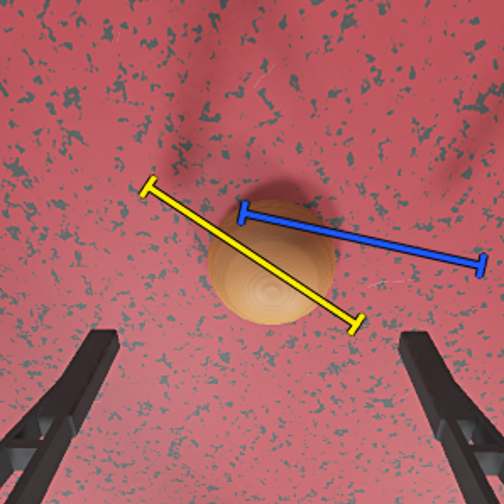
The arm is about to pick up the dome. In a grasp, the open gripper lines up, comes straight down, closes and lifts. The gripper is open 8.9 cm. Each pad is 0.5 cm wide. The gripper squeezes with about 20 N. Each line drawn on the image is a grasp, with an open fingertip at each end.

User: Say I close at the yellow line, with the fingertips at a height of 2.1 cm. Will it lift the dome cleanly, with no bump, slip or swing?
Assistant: No
